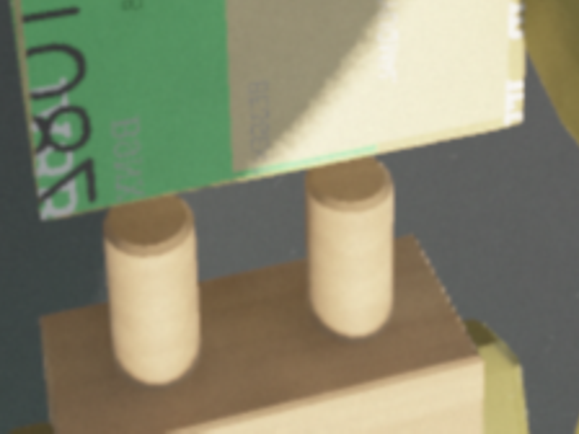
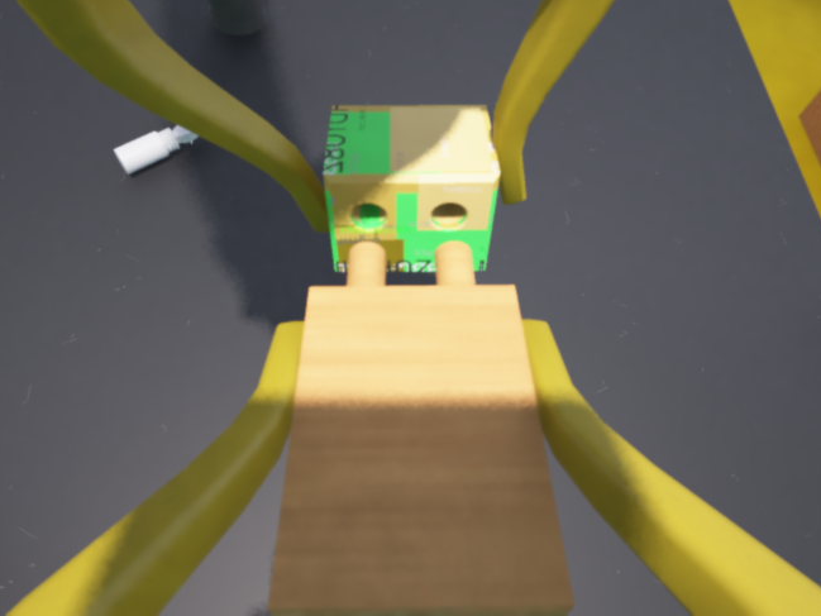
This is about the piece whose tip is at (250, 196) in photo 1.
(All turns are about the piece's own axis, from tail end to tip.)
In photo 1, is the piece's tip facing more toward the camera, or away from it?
toward
